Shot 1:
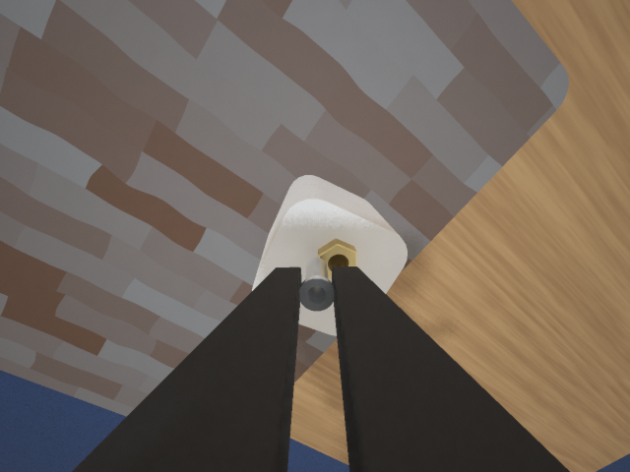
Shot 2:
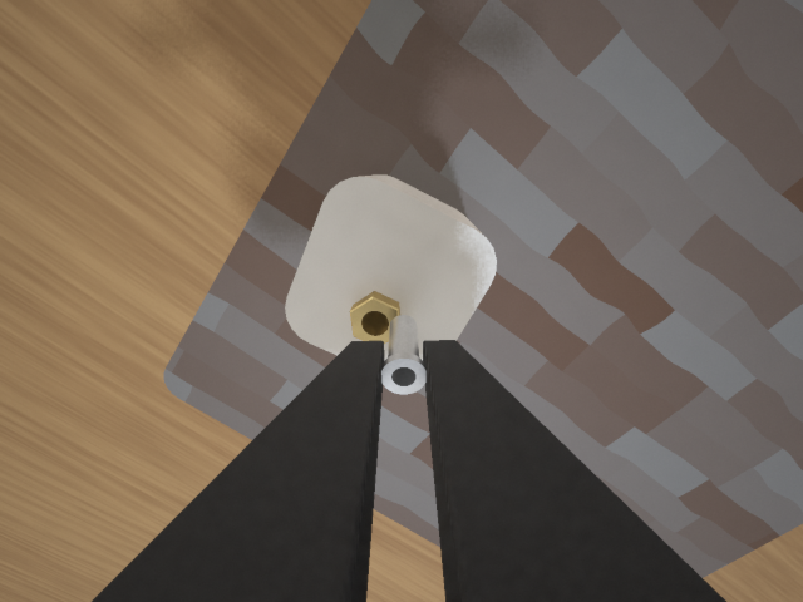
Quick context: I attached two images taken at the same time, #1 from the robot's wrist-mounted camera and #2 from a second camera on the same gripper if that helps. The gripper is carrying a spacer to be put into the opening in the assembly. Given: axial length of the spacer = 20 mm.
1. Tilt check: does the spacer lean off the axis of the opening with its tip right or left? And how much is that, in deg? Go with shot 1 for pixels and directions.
2° right

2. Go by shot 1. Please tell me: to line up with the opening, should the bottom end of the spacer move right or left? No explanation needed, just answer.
right

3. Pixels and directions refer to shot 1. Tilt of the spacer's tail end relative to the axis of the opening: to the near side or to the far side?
near side

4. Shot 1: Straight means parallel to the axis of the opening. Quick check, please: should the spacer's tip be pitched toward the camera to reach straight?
Yes
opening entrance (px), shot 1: [338, 263]
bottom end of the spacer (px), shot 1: [316, 267]
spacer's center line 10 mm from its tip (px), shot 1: [316, 280]
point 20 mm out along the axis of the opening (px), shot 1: [347, 298]
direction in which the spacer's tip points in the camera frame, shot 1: [0.00, -0.26, 0.97]
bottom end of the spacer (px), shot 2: [403, 326]
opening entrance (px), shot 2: [375, 323]
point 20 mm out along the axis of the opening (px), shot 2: [363, 363]
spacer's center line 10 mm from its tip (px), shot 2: [403, 349]
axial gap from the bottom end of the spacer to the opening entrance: 2 mm
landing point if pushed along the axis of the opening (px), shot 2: [403, 323]
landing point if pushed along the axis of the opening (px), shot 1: [316, 264]
